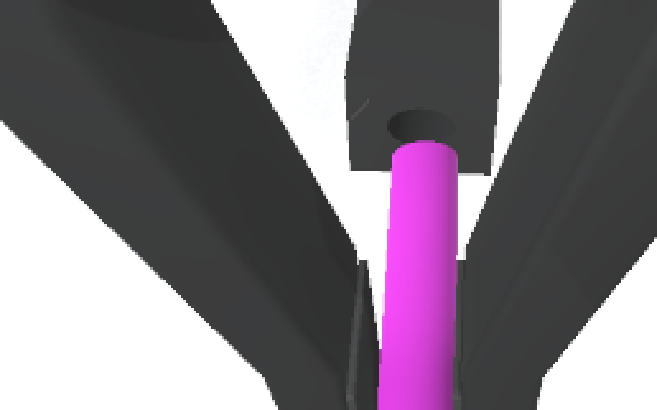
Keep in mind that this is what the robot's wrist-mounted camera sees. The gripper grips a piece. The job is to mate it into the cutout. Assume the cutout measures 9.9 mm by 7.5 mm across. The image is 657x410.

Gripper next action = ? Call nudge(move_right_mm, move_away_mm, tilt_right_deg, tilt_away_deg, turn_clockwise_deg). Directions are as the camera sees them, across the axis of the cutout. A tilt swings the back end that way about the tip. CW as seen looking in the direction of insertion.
nudge(-0.9, -2.6, -1, 2, 3)

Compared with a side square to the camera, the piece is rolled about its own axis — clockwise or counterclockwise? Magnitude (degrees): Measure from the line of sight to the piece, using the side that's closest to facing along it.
counterclockwise, 4 deg

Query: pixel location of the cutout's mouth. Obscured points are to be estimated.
[421, 127]

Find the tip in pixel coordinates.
[425, 157]

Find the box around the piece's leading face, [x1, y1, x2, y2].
[395, 141, 454, 172]

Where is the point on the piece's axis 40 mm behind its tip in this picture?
[418, 378]

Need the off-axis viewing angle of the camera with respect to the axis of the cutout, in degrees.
43 deg

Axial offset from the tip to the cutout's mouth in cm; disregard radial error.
0.36 cm

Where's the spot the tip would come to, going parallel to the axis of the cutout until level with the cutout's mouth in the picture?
[426, 140]
